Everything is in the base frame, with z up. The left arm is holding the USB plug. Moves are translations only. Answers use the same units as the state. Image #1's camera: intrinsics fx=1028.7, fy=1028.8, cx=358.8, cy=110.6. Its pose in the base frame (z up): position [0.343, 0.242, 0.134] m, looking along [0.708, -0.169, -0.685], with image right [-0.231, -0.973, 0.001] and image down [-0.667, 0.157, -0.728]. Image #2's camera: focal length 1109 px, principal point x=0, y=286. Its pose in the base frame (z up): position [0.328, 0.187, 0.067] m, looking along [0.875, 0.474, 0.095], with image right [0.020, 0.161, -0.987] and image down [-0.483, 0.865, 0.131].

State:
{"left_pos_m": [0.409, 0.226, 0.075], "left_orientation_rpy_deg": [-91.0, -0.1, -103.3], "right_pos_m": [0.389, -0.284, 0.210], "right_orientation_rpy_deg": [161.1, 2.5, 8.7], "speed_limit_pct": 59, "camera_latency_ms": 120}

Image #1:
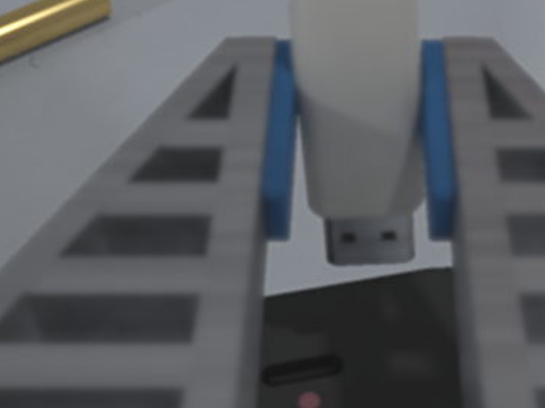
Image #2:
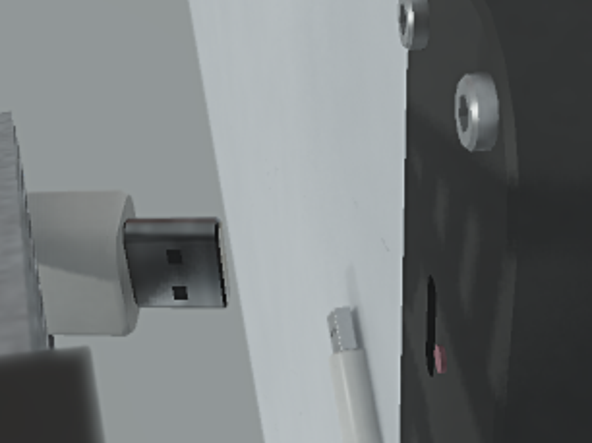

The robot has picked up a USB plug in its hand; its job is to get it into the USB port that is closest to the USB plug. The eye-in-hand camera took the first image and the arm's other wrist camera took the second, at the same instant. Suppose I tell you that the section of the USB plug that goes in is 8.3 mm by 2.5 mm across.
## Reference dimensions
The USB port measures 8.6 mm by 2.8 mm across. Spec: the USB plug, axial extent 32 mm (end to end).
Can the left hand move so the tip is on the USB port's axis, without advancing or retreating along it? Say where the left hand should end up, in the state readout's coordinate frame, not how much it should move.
[0.410, 0.233, 0.075]

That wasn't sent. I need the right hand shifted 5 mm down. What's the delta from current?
[0.000, 0.000, -0.005]
